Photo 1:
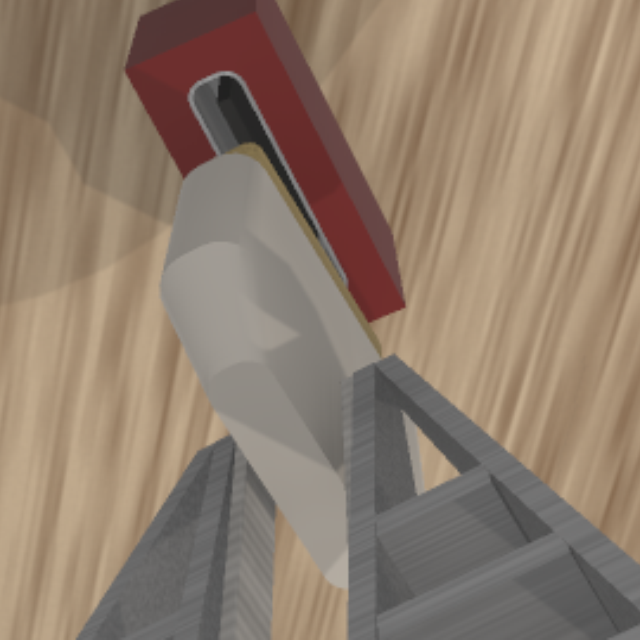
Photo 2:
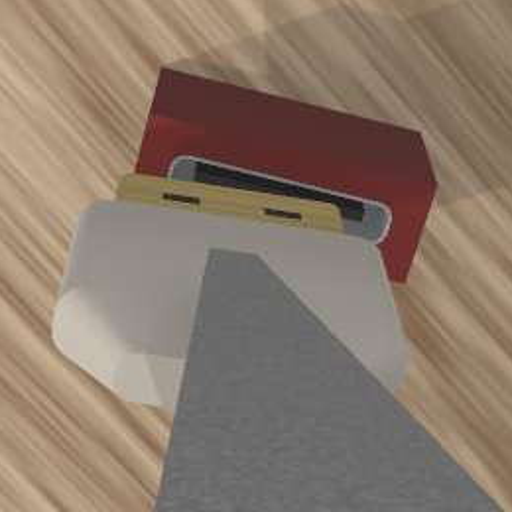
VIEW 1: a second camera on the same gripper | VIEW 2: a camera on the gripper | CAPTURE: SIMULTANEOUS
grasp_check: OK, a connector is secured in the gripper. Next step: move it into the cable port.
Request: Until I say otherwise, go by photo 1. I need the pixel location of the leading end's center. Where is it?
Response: [301, 257]
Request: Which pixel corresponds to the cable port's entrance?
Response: [270, 193]
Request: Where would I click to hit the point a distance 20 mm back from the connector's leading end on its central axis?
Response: [300, 387]
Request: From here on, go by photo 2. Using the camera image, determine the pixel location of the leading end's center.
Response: [228, 204]
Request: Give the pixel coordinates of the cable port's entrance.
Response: [279, 200]
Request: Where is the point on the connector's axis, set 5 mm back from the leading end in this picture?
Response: [228, 228]
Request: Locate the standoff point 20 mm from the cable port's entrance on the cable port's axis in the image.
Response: [281, 305]
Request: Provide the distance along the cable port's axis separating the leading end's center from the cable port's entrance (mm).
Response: 2.9
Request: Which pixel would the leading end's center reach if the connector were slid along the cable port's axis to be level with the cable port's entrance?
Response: [229, 191]
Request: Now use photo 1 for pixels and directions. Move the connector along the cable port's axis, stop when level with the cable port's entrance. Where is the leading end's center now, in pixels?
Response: [300, 240]
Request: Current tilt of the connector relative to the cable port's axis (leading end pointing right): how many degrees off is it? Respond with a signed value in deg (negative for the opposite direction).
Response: 2
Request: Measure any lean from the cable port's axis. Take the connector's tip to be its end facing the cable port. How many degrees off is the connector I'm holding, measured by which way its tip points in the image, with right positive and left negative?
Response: 2°
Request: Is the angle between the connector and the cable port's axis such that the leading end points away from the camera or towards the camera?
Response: away
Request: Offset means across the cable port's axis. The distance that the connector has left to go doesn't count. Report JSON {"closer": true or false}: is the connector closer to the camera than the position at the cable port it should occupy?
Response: {"closer": false}
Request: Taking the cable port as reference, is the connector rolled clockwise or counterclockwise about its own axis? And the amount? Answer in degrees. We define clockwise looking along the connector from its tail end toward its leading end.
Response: 4 degrees counterclockwise
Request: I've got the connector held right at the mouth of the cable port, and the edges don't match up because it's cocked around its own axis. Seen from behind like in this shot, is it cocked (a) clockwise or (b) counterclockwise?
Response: b
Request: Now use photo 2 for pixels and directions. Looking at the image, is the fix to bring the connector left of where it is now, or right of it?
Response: The fix is to bring it right.
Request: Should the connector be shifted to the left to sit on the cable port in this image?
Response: No
